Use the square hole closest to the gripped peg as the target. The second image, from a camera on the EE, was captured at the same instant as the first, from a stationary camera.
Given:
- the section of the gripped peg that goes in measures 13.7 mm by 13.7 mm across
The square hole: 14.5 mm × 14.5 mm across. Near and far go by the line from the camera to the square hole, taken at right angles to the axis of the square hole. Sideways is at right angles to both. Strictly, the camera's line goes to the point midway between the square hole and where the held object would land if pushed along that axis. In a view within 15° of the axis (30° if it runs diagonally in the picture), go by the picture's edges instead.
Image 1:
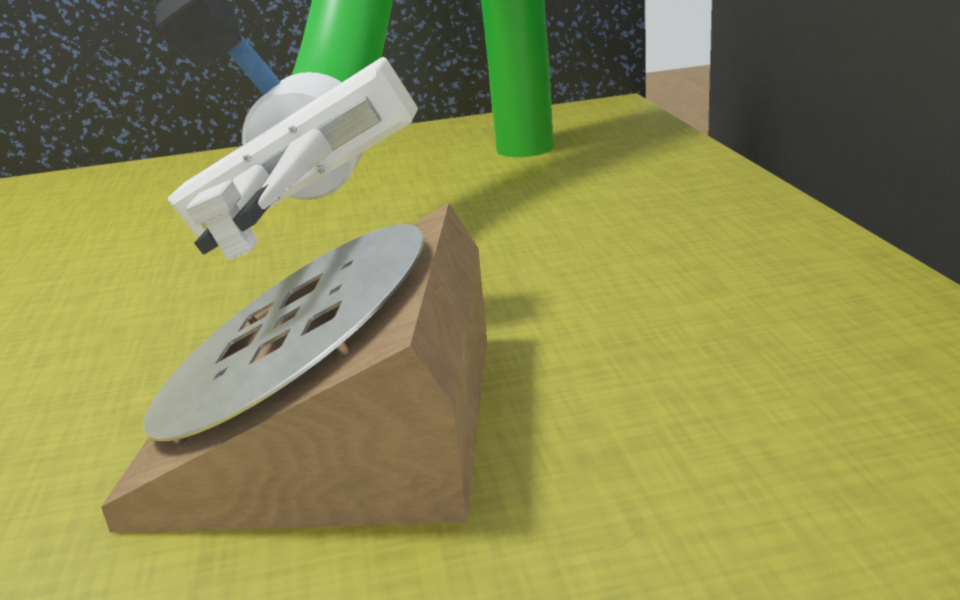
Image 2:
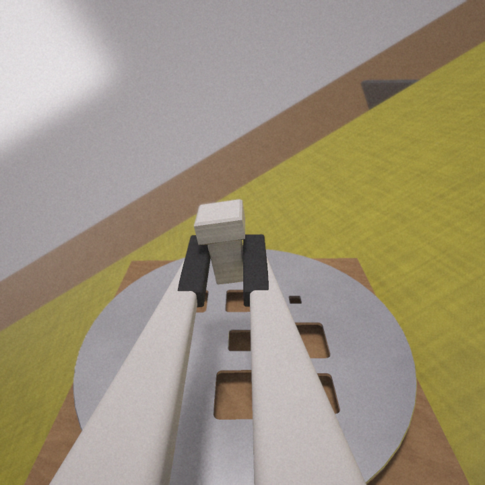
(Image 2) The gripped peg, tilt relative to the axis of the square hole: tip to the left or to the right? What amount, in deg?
right, 8°

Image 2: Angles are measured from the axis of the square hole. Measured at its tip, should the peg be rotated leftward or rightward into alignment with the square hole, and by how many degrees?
Leftward, 8°

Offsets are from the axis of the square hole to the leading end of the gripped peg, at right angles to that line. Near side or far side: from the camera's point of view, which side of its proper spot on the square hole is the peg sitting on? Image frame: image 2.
Far side
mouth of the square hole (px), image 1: [286, 317]
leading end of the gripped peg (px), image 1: [243, 250]
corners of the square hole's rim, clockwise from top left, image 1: [279, 316], [301, 304], [294, 317], [271, 329]
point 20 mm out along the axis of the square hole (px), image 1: [262, 286]
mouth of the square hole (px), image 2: [242, 339]
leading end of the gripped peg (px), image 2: [232, 274]
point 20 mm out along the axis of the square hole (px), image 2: [242, 310]
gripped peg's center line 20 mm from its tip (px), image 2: [224, 237]
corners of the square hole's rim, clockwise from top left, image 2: [229, 329], [256, 329], [257, 350], [228, 351]
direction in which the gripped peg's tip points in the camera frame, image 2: [0.15, 0.86, 0.49]
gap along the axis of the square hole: 40.9 mm
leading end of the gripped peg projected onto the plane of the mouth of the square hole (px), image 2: [234, 337]
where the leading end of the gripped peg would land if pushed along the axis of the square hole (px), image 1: [292, 314]
